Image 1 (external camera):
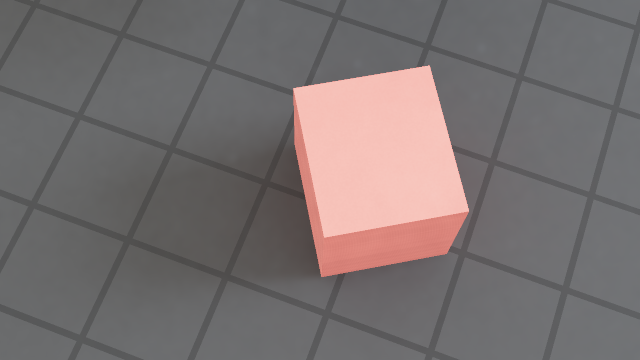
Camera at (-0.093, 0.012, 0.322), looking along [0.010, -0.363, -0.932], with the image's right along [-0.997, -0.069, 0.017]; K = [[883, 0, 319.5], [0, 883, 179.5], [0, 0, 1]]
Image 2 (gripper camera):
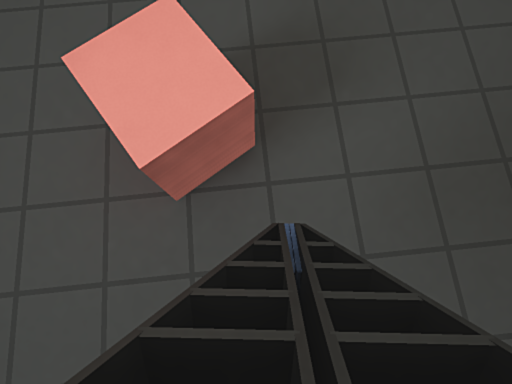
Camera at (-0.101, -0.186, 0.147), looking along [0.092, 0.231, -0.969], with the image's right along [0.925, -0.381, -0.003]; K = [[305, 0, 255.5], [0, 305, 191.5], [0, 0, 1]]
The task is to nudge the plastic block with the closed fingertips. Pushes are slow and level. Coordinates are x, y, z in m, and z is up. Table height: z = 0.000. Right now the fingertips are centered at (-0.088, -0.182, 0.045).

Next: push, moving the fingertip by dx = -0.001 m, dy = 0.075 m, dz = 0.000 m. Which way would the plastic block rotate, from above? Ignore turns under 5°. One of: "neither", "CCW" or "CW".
CCW

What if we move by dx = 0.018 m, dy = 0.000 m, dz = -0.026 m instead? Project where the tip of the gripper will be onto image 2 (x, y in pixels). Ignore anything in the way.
(321, 230)
